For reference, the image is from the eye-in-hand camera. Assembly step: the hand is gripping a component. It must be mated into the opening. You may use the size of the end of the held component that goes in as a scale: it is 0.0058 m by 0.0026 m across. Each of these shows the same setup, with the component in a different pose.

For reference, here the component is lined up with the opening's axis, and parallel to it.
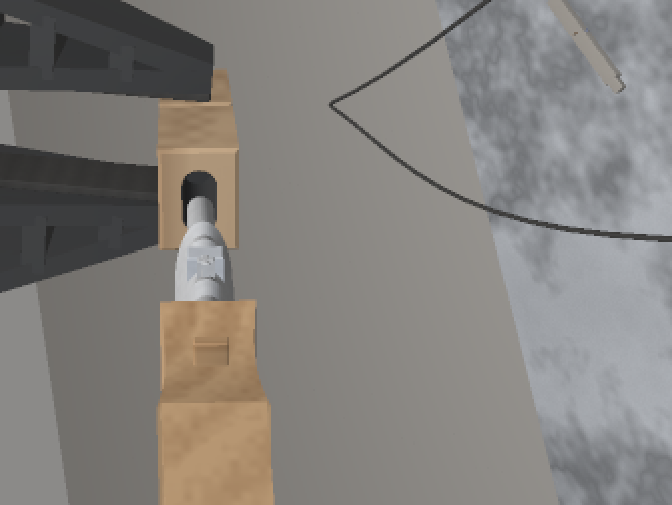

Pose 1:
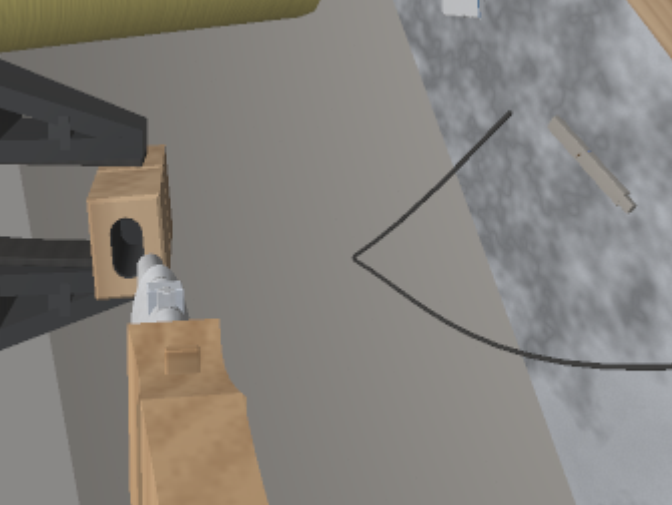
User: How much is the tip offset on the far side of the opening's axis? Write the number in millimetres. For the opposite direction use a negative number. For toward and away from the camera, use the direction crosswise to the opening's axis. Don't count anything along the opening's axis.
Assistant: -1.3
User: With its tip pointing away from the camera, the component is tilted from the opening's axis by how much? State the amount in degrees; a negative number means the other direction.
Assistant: -1
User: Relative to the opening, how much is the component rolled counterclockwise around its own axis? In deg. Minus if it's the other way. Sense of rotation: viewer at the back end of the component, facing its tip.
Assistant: -4
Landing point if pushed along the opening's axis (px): (154, 240)
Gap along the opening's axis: 11.4 mm

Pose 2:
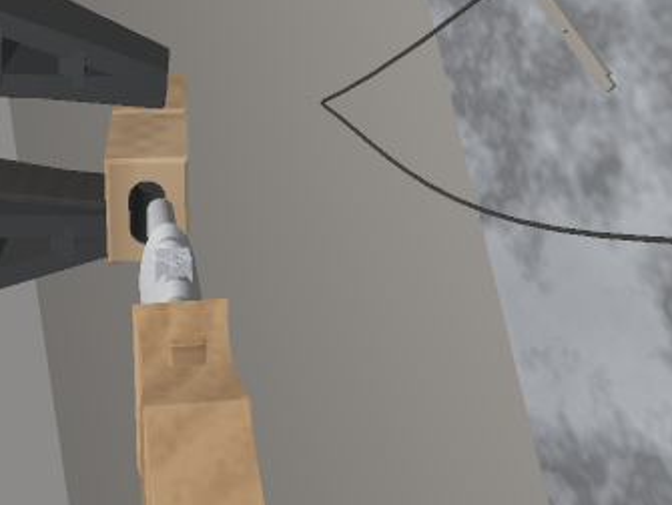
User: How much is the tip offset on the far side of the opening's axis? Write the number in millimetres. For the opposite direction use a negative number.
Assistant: 0.6
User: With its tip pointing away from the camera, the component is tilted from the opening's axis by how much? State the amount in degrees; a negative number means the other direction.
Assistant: 1
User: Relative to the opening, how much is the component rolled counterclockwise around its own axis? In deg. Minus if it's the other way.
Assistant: 0
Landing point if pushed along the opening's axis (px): (160, 218)
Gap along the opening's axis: 1.0 mm
